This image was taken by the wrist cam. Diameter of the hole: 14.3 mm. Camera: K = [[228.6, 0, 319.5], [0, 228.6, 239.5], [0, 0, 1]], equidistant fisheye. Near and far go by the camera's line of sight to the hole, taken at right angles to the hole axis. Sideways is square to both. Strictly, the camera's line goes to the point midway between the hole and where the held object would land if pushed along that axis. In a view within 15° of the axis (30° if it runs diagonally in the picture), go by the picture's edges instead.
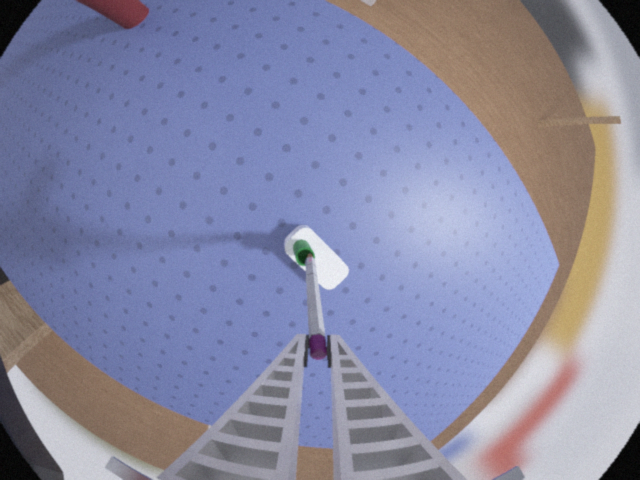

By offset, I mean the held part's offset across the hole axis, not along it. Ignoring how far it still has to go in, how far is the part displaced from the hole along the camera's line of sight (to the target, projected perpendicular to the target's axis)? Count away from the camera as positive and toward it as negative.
-2 mm

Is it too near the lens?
Yes

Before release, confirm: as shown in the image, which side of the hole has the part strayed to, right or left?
Right

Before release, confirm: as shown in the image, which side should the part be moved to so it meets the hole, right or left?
Left

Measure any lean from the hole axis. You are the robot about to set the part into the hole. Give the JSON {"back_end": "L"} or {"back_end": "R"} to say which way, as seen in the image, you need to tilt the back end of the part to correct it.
{"back_end": "R"}

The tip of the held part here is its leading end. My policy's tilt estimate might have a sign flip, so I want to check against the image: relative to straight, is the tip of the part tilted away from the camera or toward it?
The tip is tilted toward the camera.

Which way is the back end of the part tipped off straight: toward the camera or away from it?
The back end is tipped away from the camera.

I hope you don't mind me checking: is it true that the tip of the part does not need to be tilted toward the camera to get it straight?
Yes
